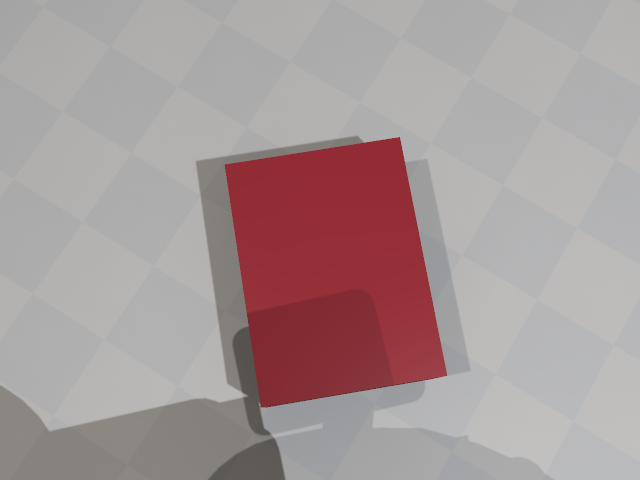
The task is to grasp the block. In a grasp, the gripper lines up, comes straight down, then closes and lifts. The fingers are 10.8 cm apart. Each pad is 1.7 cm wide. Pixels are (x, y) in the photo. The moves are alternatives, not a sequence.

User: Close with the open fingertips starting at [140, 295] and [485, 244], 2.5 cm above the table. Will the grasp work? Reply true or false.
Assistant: true

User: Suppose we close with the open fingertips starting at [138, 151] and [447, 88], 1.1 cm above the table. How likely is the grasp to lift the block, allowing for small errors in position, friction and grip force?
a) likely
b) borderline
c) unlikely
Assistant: c

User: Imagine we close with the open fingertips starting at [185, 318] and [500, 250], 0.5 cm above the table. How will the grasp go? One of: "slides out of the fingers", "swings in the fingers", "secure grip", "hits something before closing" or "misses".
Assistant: secure grip

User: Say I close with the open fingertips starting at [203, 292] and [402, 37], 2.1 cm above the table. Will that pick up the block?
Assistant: No

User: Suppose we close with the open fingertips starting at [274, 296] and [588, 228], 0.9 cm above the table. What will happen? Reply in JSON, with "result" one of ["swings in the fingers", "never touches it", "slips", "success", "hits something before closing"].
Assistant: {"result": "hits something before closing"}
